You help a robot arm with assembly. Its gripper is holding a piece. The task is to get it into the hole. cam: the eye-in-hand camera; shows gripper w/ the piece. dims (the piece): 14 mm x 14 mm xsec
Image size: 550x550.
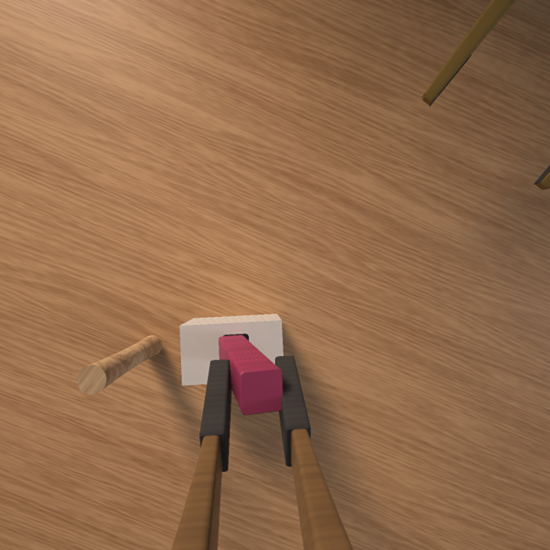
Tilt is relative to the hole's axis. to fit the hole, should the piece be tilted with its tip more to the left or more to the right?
right
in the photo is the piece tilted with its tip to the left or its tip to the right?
left
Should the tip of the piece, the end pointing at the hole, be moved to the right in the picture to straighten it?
Yes
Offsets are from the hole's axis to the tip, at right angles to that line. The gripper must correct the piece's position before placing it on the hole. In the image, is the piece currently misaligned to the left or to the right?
To the left
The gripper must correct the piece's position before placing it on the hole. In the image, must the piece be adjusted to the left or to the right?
To the right
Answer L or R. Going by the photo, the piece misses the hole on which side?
L
